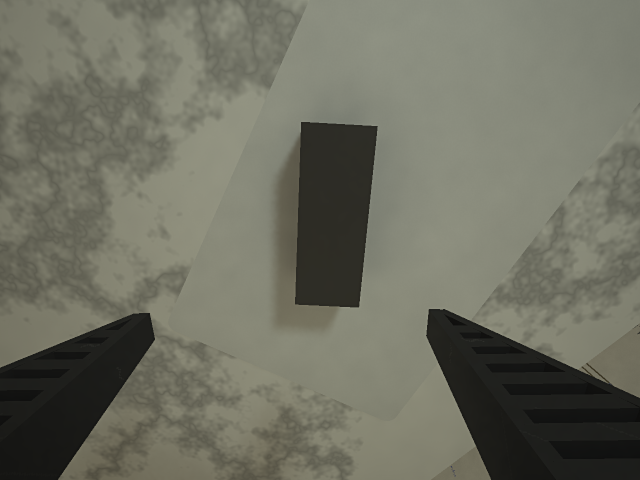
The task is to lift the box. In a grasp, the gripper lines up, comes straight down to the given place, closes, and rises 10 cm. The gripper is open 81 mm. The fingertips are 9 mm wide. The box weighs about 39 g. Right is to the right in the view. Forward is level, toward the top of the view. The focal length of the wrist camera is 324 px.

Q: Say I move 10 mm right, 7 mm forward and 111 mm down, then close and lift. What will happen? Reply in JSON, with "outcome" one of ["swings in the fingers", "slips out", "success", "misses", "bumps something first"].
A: {"outcome": "success"}
